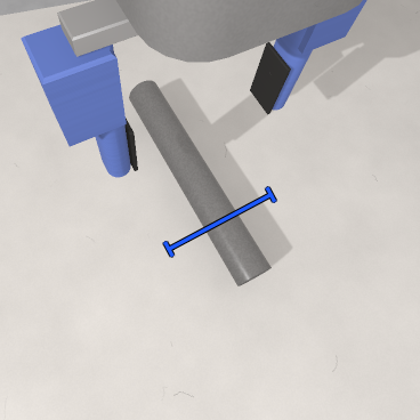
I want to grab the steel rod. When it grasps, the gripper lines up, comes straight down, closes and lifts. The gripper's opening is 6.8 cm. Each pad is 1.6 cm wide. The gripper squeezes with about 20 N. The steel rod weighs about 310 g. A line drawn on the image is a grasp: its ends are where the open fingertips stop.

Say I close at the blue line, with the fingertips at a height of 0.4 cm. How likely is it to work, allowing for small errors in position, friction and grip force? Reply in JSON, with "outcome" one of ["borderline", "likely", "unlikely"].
{"outcome": "likely"}
